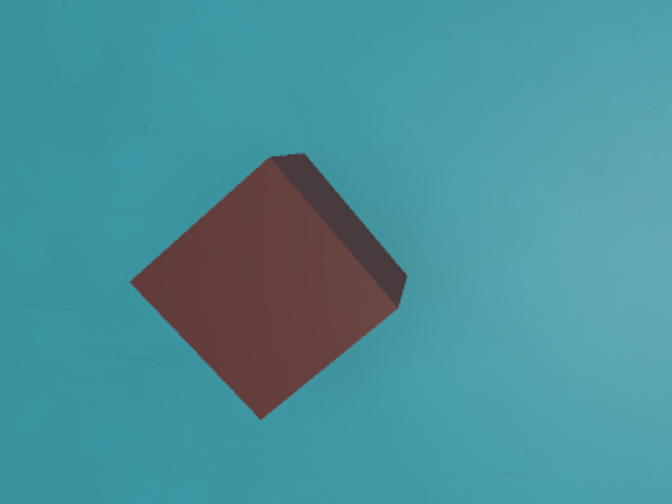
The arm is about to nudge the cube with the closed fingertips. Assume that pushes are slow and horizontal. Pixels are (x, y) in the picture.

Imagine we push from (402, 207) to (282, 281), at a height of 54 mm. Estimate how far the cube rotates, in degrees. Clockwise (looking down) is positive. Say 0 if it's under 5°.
0
